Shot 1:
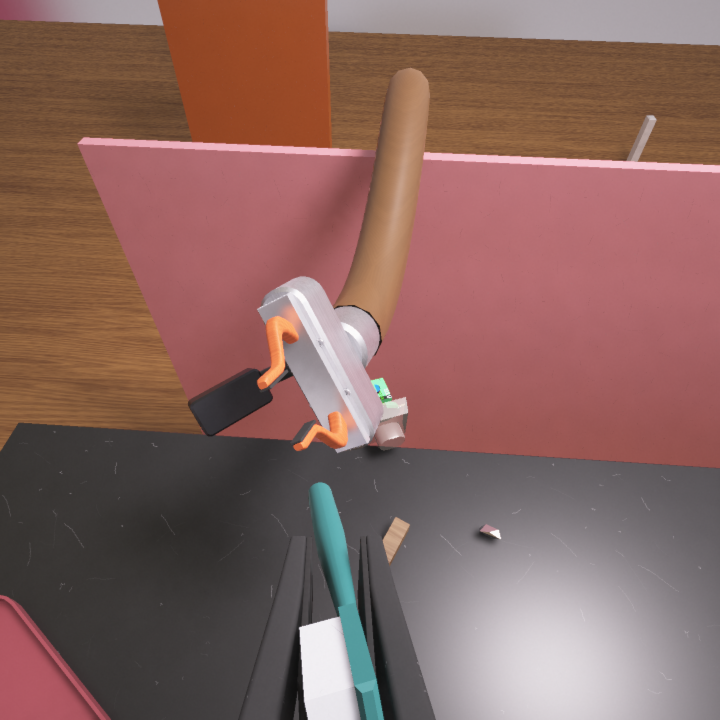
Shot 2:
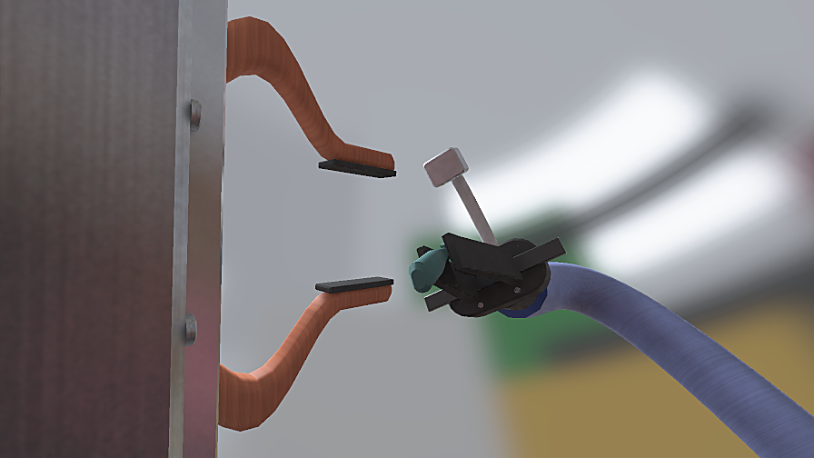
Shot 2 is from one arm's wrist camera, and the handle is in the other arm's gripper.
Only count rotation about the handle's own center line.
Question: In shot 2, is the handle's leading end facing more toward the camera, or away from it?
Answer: toward
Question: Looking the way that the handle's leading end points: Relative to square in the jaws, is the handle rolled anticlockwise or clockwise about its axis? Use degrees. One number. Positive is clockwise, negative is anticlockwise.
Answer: -11
